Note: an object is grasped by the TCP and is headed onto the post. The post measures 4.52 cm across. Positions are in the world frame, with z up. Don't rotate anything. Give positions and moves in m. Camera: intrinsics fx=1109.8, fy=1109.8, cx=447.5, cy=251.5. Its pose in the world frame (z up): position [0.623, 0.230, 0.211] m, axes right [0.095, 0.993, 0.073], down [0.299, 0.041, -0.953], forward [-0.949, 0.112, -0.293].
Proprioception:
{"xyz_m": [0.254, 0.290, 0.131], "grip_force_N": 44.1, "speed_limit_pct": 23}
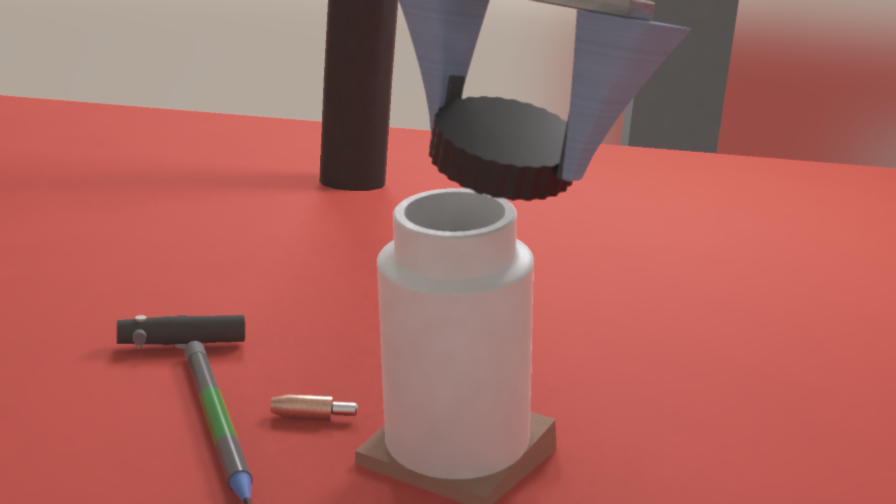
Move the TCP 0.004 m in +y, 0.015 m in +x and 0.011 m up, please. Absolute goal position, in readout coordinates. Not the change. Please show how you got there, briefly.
Now at [0.254, 0.290, 0.131]
Move by [0.015, 0.004, 0.011]
x: 0.254 + 0.015 = 0.269
y: 0.290 + 0.004 = 0.294
z: 0.131 + 0.011 = 0.142
=> [0.269, 0.294, 0.142]
